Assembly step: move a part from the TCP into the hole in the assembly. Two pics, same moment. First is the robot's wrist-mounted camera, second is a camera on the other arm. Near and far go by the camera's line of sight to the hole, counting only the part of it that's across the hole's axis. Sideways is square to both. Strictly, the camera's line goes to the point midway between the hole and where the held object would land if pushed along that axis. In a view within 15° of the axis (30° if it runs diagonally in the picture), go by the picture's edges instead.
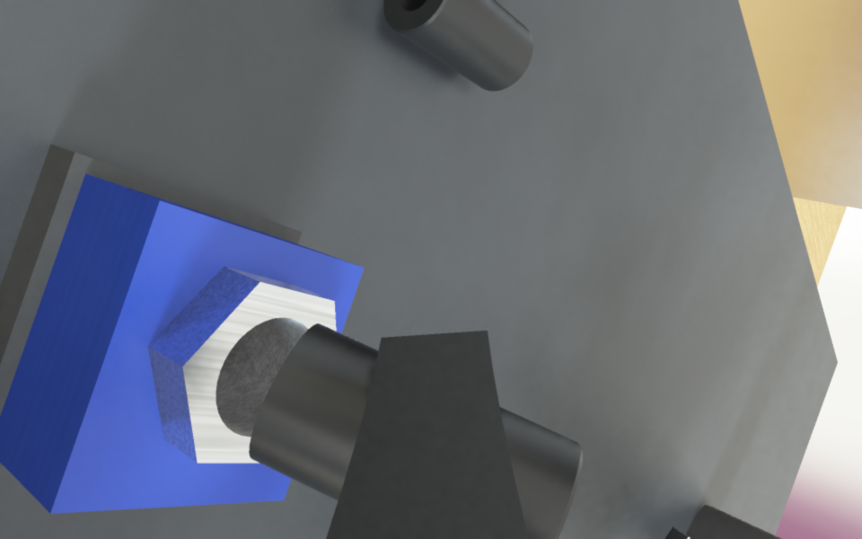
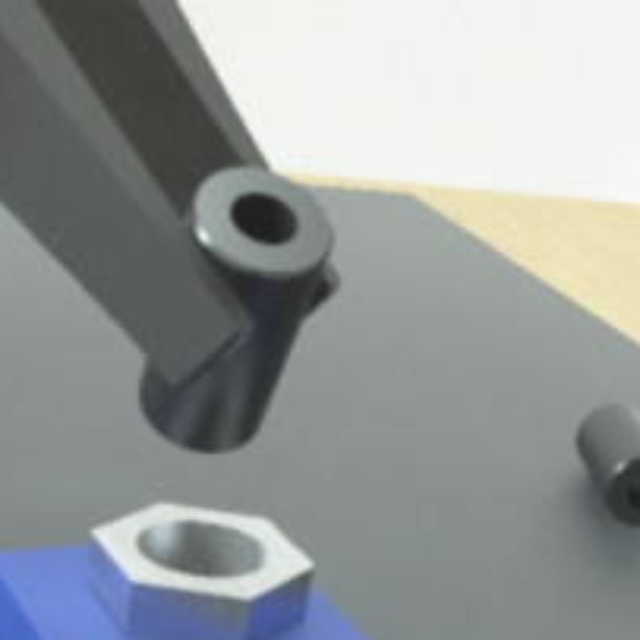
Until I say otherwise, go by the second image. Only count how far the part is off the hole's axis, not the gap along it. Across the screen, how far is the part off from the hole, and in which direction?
3.4 mm to the left
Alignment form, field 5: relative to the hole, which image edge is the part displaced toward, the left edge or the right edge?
Left edge
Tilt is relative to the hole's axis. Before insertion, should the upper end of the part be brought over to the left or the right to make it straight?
left
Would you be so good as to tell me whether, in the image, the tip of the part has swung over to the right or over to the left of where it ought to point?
It has swung 8° over to the left.
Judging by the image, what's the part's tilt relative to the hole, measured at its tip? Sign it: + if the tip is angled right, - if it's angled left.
-8°
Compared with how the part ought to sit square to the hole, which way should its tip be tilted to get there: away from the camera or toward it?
Toward it
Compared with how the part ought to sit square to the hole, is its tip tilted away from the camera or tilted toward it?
Away from the camera
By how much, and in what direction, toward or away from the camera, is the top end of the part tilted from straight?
31° toward the camera
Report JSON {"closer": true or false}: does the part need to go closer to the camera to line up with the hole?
{"closer": true}
